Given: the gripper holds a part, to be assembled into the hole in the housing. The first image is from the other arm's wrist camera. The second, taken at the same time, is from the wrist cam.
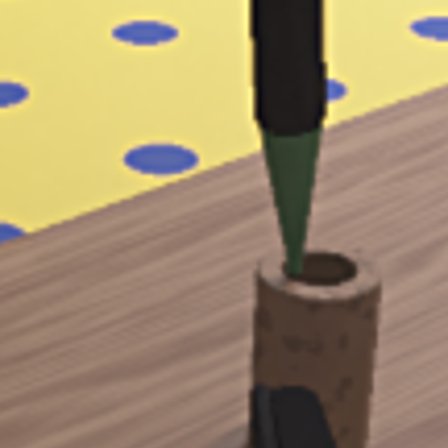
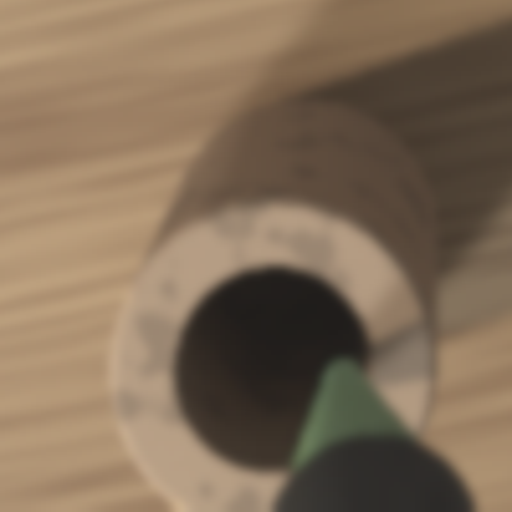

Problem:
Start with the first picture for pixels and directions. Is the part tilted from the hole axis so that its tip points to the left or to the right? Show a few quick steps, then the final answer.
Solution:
Tip at (295, 272)
30 mm back along its center line: (289, 96)
If it were straight, that would be at (306, 92)
The difference has a component of 16.6 px to the left
At about 6.8 px/mm, that's 16.6 / 6.8 = 2.4 mm
Its tail end leans asin(2.4 / 30) = 5° that way, so its tip points to the right
Answer: right

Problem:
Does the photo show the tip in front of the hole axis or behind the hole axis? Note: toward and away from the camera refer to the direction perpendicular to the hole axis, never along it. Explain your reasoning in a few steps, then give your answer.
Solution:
The first picture: tip at (295, 272), hole at (319, 268)
The second picture: tip at (343, 376), hole at (273, 368)
Let g be the gap along the axis, d the offset away from the first picture's camera, and s the offset to the right in the first picture
s ≈ -3.7 mm
In the first picture it looks -0.8 mm out along the axis: 0.88 g + 0.47 d = -0.8
In the second picture it looks -0.4 mm out along the axis: 0.29 g + 0.89 d - 0.36 s = -0.4
Solving: g = 0.2 mm, d = -2.0 mm
Answer: in front

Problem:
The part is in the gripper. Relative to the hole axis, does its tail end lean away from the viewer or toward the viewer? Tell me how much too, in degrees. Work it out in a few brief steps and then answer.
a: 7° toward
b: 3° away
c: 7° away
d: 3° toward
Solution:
Tip at (295, 272)
30 mm back along its center line: (289, 96)
If it were straight, that would be at (306, 92)
The difference has a component of 3.7 px toward the viewer
At about 2.67 px/mm, that's 3.7 / 2.67 = 1.4 mm
Its tail end leans asin(1.4 / 30) = 3° that way, so its tip points away from the viewer
Answer: d
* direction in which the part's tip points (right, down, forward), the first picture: [0.10, 0.82, 0.57]
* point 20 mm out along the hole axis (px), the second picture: (247, 485)
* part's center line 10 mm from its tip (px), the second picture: (352, 432)
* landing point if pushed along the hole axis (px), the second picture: (343, 375)
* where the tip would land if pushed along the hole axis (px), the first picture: (295, 273)

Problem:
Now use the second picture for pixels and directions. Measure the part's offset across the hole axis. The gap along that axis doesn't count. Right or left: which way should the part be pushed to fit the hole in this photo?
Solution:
It should be pushed to the left.
